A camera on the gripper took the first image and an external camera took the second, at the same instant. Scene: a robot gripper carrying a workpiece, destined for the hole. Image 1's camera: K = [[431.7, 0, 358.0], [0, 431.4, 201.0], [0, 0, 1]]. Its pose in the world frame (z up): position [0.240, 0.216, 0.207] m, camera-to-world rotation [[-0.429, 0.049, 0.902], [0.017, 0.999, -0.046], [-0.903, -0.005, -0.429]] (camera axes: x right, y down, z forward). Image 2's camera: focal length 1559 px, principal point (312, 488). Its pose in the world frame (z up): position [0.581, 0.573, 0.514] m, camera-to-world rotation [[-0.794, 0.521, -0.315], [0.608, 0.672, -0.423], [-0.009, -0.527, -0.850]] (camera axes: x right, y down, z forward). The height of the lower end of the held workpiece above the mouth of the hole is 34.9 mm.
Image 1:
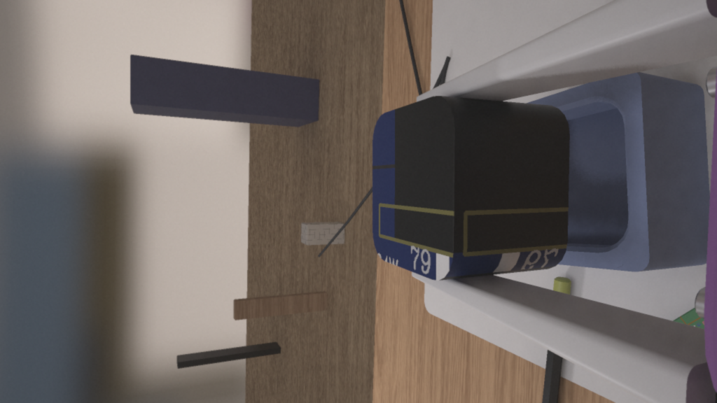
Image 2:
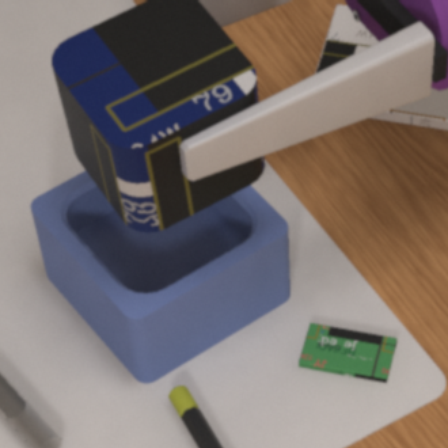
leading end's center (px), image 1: (507, 187)
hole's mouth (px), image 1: (557, 178)
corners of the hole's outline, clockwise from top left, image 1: (505, 125), (619, 93), (626, 249), (509, 243)
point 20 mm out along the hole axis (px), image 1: (524, 177)
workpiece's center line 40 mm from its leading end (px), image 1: (422, 188)
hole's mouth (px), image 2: (158, 216)
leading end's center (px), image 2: (169, 155)
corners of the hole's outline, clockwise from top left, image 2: (53, 206), (177, 138), (264, 226), (138, 299)
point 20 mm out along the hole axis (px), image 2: (154, 181)
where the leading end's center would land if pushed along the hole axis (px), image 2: (176, 217)
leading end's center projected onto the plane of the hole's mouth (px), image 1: (567, 188)
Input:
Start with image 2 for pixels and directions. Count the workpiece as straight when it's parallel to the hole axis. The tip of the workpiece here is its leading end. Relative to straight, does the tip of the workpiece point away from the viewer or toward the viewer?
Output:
away
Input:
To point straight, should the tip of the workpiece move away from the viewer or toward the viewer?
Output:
toward
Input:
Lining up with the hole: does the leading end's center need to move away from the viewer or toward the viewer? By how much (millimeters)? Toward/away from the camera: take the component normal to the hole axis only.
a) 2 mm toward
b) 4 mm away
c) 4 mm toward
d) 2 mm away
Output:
d
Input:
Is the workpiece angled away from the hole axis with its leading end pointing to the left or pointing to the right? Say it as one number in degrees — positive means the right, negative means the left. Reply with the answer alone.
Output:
+2
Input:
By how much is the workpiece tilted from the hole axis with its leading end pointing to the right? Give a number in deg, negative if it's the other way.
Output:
+2
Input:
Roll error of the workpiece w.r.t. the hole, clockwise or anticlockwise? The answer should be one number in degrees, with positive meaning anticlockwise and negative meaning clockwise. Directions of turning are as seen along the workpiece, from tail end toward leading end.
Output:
-5
